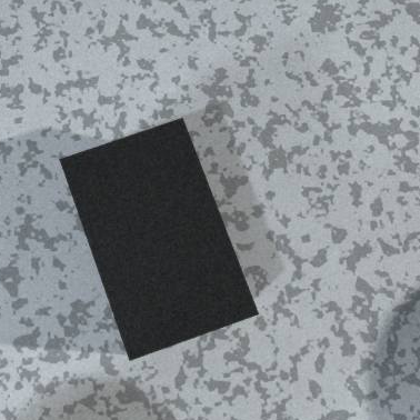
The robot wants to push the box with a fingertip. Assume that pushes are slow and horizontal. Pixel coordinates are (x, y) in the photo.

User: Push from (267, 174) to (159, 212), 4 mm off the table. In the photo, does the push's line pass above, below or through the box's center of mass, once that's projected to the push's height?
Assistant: Above it

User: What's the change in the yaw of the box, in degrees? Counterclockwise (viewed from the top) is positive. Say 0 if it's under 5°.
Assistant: 25
